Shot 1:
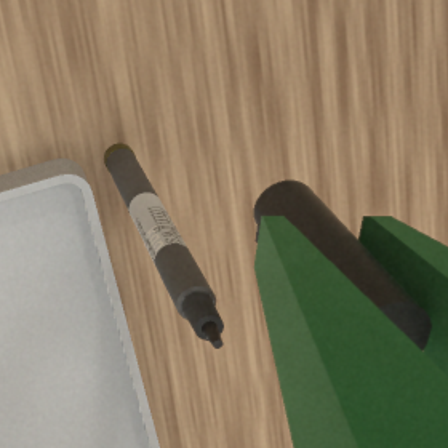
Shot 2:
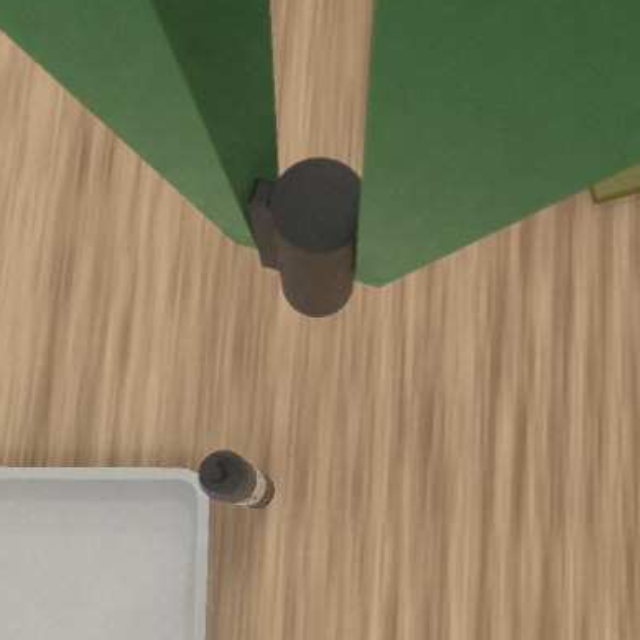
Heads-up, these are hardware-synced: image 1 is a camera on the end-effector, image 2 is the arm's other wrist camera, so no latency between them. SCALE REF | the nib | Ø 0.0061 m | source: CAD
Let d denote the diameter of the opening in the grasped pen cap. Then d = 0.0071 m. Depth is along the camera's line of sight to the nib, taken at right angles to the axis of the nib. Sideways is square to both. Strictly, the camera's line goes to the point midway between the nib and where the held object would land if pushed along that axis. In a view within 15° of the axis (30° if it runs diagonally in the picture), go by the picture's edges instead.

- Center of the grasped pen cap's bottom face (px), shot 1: (283, 207)
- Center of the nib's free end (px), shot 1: (218, 344)
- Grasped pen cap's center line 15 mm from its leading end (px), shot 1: (318, 249)
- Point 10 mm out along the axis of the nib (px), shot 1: (234, 374)
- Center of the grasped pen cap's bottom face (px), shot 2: (317, 282)
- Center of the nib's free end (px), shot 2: (212, 470)
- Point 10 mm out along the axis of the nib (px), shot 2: (204, 467)
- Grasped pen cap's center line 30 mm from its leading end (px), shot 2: (319, 228)
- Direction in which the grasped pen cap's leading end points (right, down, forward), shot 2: [0.00, 0.19, 0.98]
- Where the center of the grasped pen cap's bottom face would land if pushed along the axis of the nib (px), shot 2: (317, 289)
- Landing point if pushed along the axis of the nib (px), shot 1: (275, 197)
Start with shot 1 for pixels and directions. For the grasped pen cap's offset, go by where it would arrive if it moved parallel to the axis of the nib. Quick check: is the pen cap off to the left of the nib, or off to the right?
It's off to the right.
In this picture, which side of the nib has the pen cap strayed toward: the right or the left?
It has strayed toward the right.
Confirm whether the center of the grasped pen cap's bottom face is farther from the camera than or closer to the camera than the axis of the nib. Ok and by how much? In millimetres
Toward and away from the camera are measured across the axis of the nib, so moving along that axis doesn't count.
Closer, 20 mm
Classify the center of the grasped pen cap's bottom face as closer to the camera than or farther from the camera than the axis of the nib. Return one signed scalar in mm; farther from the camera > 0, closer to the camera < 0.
-20
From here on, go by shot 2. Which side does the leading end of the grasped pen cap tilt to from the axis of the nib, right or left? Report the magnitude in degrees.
Left, 1 degree
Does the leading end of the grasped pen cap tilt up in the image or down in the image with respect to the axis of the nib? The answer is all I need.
Up
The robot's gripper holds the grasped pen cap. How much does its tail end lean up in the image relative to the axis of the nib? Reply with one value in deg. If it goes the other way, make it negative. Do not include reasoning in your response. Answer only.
-2
